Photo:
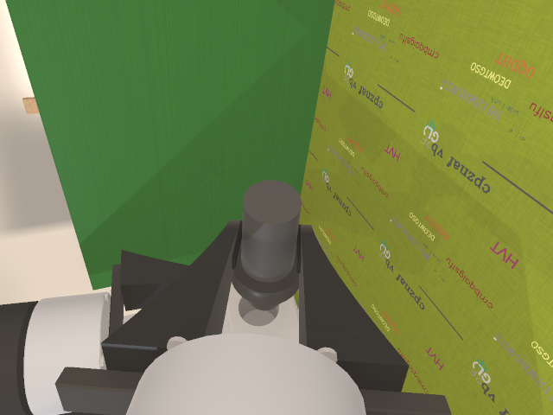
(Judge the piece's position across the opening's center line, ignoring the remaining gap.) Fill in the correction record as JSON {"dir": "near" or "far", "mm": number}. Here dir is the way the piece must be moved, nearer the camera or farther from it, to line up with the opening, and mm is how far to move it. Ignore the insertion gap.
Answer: {"dir": "near", "mm": 3.5}
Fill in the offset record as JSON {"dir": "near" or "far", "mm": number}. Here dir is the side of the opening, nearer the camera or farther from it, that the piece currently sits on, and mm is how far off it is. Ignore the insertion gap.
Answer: {"dir": "far", "mm": 3.5}
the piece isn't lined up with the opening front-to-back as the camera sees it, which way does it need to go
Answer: forward, toward the camera
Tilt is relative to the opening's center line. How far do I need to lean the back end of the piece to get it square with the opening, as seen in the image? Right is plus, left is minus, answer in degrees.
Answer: -1.7°
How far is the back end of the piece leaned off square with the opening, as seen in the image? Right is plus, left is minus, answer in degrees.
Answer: 1.7°
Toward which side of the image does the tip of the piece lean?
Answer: Left
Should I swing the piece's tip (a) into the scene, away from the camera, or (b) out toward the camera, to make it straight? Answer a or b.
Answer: b
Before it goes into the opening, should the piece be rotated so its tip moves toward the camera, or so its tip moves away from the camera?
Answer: It should be rotated so its tip moves toward the camera.
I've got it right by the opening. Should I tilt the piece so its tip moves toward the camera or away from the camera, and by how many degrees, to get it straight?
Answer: Tip toward the camera, 2.0°
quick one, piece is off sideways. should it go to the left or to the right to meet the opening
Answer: to the left
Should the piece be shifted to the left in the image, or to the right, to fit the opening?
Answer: It should be shifted to the left.
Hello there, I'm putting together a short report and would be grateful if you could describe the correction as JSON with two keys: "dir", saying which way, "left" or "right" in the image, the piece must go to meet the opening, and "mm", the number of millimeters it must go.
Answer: {"dir": "left", "mm": 3.2}
